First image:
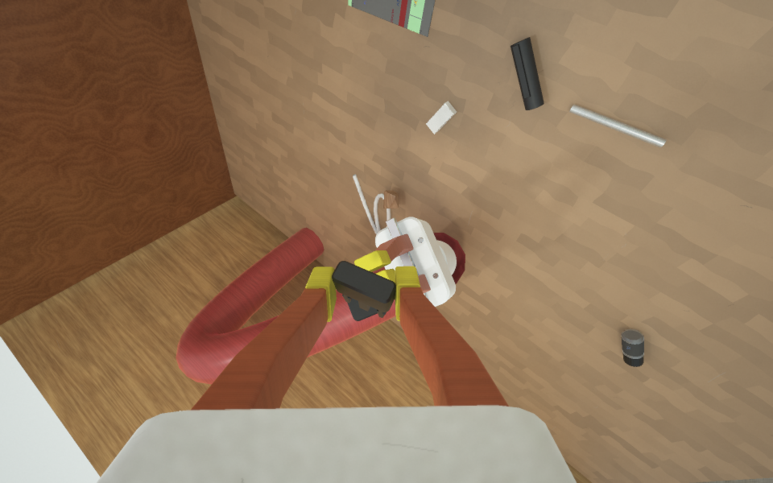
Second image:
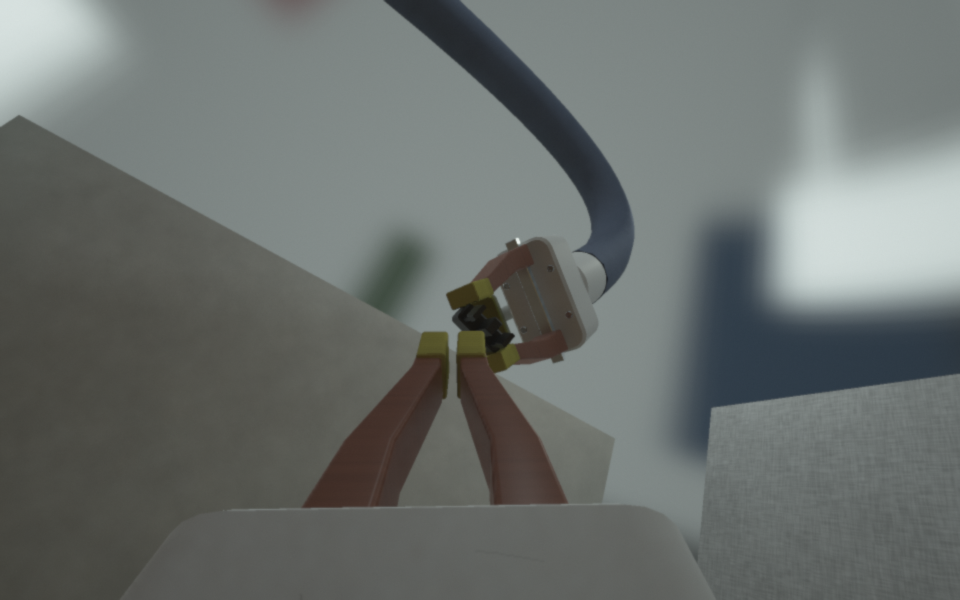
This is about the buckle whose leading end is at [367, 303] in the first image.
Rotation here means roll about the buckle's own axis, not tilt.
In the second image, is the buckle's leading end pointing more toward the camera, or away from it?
toward

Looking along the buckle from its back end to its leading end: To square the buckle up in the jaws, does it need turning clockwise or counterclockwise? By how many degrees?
25° counterclockwise

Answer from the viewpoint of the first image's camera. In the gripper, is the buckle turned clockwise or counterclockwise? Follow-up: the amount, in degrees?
25° clockwise

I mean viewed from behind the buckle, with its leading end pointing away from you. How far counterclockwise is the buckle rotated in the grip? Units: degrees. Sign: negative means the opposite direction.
-25
